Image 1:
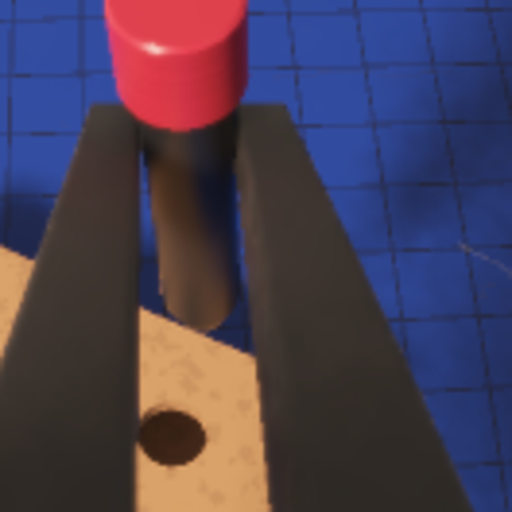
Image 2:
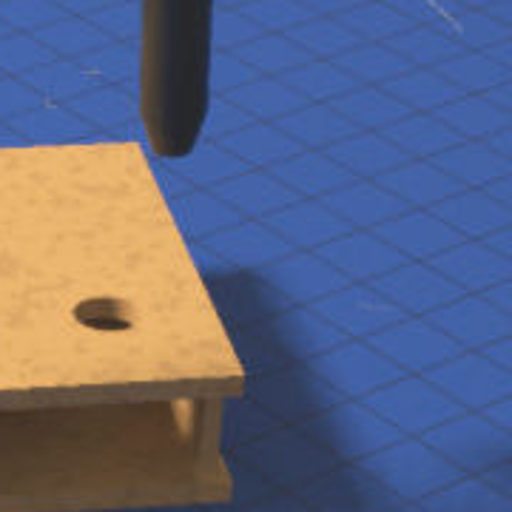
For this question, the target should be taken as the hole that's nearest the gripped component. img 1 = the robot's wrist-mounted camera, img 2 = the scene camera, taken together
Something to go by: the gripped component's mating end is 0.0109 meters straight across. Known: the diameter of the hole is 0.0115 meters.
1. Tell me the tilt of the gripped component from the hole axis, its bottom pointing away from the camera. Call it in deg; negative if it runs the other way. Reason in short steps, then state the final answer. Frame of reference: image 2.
Bottom at (172, 149)
20 mm back along its center line: (176, 25)
If it were straight, that would be at (182, 28)
The difference has a component of 2.8 px further from the camera
At about 2.75 px/mm, that's 2.8 / 2.75 = 1.0 mm
Its upper end leans asin(1.0 / 20) = 3° that way, so its bottom points nearer to the camera
=> -3
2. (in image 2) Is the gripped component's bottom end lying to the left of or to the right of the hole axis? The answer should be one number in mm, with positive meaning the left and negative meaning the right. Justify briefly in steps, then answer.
Bottom at (172, 149), hole at (107, 313)
Gap along the axis ≈ 28.8 mm
Pushed straight in, it lands at (157, 312)
Its miss has a component of 49.6 px to the right
Scale that way ≈ 6.07 px/mm
Offset = 49.6 / 6.07 = 8.2 mm
=> -8.2
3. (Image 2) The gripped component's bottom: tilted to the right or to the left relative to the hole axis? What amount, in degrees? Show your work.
Bottom at (172, 149)
20 mm back along its center line: (176, 25)
If it were straight, that would be at (182, 28)
The difference has a component of 6.6 px to the left
At about 6.49 px/mm, that's 6.6 / 6.49 = 1.0 mm
Its upper end leans asin(1.0 / 20) = 3° that way, so its bottom points to the right
=> right, 3 degrees
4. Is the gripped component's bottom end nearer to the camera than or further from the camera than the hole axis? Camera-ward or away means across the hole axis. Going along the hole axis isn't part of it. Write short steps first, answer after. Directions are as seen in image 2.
Image 2: bottom at (172, 149), hole at (107, 313)
Image 1: bottom at (202, 311), hole at (172, 433)
Let g be the gap along the axis, d the offset away from image 2's camera, and s the offset to the right in image 2
s ≈ 8.2 mm
In image 2 it looks 26.0 mm out along the axis: 0.88 g + 0.48 d = 26.0
In image 1 it looks 3.6 mm across the axis (right is positive): -0.79 d + 0.61 s = 3.6
Solving: g = 28.6 mm, d = 1.8 mm
=> further
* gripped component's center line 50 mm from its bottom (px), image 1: (185, 113)
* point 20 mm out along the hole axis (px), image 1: (174, 383)
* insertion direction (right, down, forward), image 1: [0.02, 0.54, 0.84]
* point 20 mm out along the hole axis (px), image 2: (116, 202)
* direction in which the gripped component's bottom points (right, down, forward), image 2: [0.01, 0.78, 0.63]
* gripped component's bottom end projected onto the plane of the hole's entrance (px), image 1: (196, 391)
